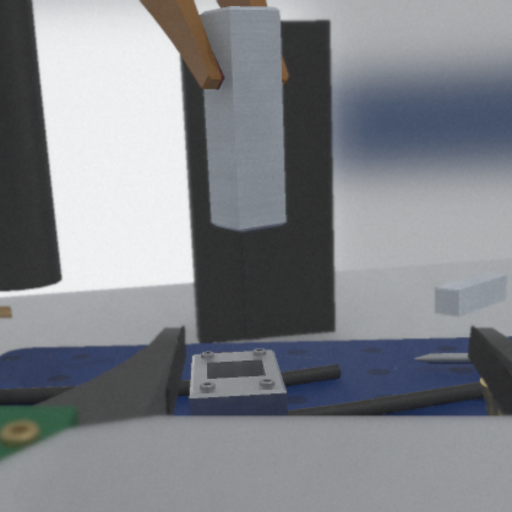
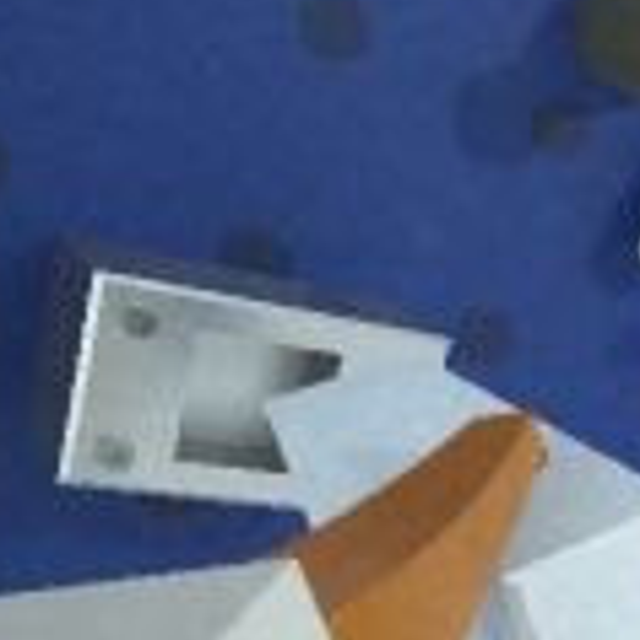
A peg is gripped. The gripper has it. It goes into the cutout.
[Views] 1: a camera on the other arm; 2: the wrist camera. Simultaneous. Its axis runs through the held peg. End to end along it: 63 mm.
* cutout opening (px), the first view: [235, 368]
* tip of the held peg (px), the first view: [248, 225]
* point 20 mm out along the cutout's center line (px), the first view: [232, 309]
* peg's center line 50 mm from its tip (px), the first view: [241, 57]
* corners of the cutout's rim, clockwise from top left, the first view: [207, 362], [261, 359], [265, 375], [207, 379]
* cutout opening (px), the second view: [259, 406]
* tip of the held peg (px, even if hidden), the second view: [360, 441]
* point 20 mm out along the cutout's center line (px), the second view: [295, 439]
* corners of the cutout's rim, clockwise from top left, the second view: [198, 329], [342, 354], [317, 478], [173, 460]
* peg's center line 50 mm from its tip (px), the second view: [555, 576]
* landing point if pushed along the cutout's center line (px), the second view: [265, 362]
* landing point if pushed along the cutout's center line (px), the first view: [254, 367]
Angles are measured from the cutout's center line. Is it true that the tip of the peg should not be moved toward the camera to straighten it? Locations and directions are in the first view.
No
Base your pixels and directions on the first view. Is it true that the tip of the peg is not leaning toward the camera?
Yes
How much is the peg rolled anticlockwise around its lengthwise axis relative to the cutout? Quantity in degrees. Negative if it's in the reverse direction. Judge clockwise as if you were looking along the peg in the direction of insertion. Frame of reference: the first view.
+29
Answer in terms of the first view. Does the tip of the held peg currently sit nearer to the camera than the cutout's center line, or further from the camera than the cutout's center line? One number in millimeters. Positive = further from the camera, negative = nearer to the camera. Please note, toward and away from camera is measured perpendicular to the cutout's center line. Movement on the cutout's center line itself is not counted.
+0.7
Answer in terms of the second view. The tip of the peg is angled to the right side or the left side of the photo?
It is angled to the left side.
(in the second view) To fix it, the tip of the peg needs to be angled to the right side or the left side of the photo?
It needs to be angled to the right side.
